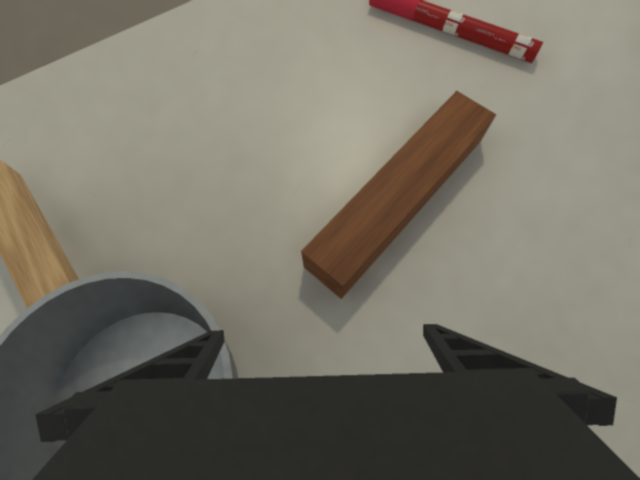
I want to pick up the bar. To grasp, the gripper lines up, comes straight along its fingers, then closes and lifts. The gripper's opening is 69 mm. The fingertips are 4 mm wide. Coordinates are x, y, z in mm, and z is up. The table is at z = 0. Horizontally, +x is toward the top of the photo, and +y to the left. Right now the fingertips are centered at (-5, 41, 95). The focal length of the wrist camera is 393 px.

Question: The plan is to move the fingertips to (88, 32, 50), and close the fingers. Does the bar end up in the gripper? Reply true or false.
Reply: false
